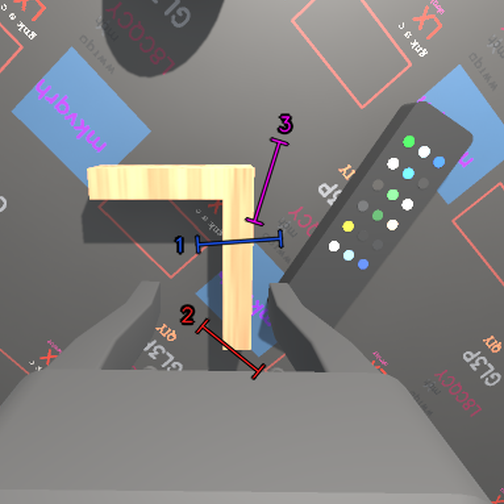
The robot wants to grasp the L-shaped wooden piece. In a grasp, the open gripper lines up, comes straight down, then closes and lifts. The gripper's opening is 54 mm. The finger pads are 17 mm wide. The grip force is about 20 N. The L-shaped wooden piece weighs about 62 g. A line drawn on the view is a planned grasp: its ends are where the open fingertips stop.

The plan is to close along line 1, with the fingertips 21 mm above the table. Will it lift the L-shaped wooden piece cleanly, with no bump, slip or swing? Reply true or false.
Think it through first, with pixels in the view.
Open fingertips: (197, 244) and (280, 238)
Way in: clear.
The fingers overlap it by 5 mm from their tips.
Width at the pads: 19 mm
Once gripped, the pads press on it head-on.
Weight: about 62 g
Center of mass: (206, 227), 22 mm horizontally from the middle of where it's gripped
The pads can hold that.
Answer: true
